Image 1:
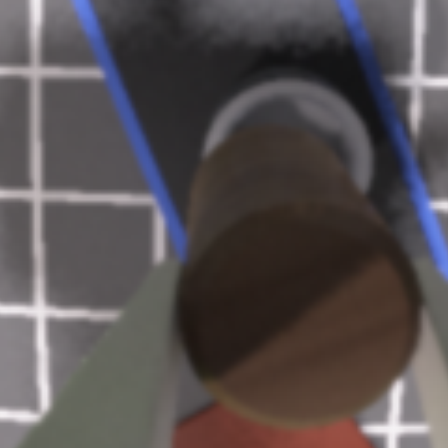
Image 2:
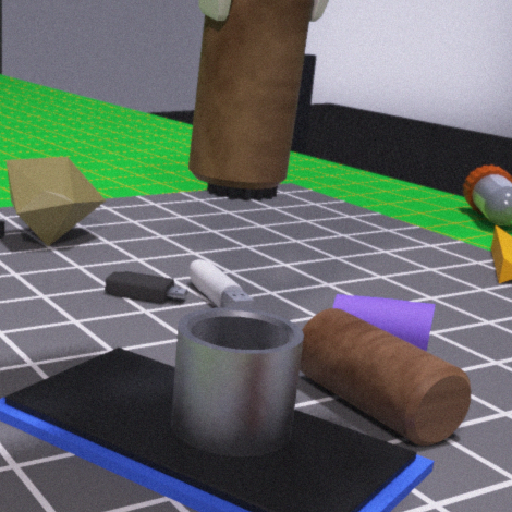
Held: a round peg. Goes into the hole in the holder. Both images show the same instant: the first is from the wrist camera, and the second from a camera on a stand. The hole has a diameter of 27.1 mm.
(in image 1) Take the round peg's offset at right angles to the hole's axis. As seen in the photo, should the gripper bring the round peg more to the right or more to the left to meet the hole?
It should bring it more to the right.
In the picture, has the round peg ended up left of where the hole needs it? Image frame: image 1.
Yes
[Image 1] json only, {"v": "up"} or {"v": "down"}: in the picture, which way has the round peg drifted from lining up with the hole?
{"v": "up"}
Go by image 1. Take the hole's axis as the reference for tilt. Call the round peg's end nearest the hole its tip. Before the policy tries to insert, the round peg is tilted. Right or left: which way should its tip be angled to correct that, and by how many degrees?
Right, 3 degrees
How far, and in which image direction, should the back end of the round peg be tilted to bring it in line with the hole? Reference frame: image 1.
3° to the left
